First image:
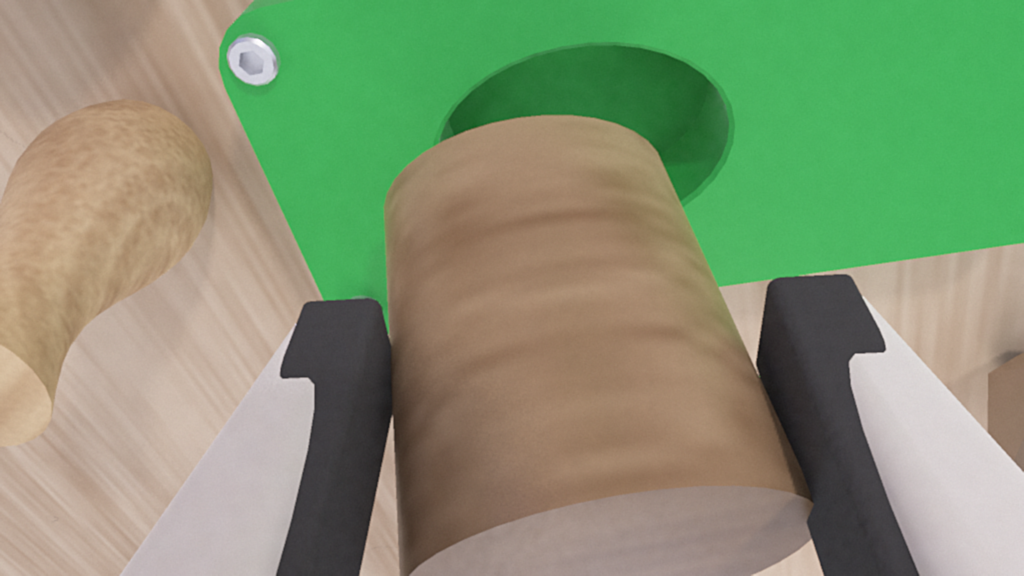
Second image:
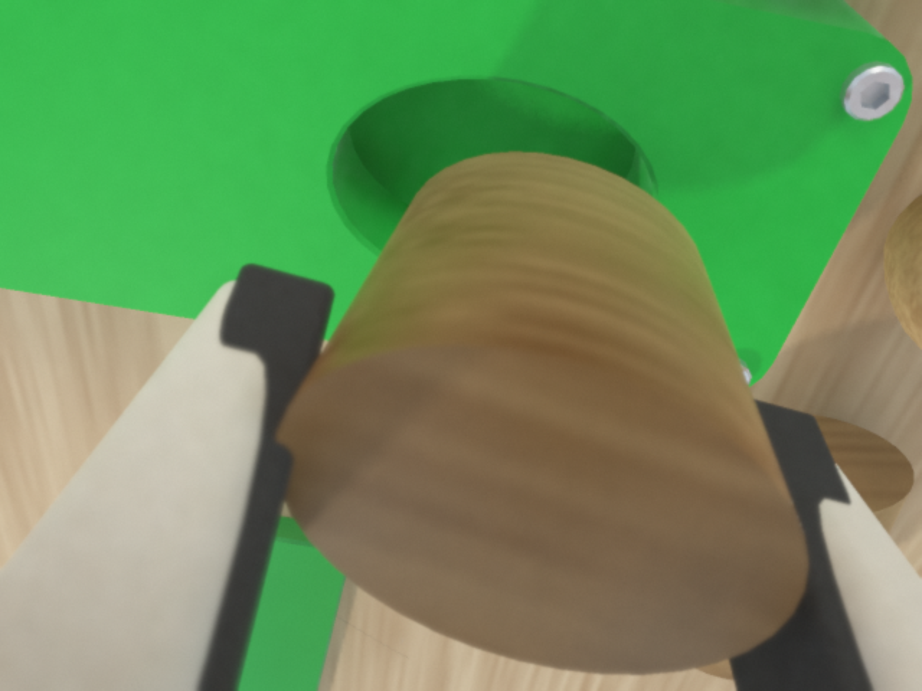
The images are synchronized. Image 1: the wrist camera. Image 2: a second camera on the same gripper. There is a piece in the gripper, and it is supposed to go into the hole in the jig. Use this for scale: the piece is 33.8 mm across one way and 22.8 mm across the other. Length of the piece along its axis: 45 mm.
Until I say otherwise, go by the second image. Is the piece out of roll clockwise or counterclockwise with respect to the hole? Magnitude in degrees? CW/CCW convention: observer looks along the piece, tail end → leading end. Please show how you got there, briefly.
Across its leading end, its midline runs from [410, 210] to [697, 314]
Matched to the hole, that would run from [406, 227] to [704, 298]
So it's rolled about 7° clockwise
Answer: 7° clockwise

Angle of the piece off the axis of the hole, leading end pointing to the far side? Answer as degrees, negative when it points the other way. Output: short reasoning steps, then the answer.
Leading end at [554, 263]
30 mm back along its center line: [545, 400]
If it were straight, that would be at [578, 463]
The difference has a component of 57.8 px to the near side
At about 9.06 px/mm, that's 57.8 / 9.06 = 6.4 mm
Its tail end leans asin(6.4 / 30) = 12° that way, so its leading end points to the far side
Answer: 12

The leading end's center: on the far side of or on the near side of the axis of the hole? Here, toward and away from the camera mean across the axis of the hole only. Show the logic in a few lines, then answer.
The second image: leading end at [554, 263], hole at [493, 196]
The first image: leading end at [525, 198], hole at [580, 151]
Let g be the gap along the axis, d the offset away from the second image's camera, and s the offset to the right in the second image
s ≈ 6.4 mm
In the second image it looks 7.4 mm out along the axis: 0.47 g + 0.88 d - 0.06 s = 7.4
In the first image it looks 4.7 mm out along the axis: 0.47 g - 0.83 d + 0.31 s = 4.7
Solving: g = 11.0 mm, d = 3.0 mm
Answer: Far side

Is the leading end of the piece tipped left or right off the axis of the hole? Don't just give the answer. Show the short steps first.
Leading end at [554, 263]
30 mm back along its center line: [545, 400]
If it were straight, that would be at [578, 463]
The difference has a component of 29.6 px left
At about 12.66 px/mm, that's 29.6 / 12.66 = 2.3 mm
Its tail end leans asin(2.3 / 30) = 4° that way, so its leading end points right
Answer: Right

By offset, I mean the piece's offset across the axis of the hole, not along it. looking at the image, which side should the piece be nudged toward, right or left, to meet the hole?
left

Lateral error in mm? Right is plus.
6.4 mm
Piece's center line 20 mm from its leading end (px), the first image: [555, 323]
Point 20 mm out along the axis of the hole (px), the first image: [588, 238]
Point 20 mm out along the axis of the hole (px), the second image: [494, 292]
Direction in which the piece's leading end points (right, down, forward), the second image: [0.13, -0.44, 0.89]
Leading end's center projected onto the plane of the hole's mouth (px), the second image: [549, 213]
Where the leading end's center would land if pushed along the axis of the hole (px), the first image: [526, 154]

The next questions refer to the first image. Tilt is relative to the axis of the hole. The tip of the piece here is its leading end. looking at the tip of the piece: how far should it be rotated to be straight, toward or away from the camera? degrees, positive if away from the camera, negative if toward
+9°

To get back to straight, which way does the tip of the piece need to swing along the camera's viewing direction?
Away from the camera
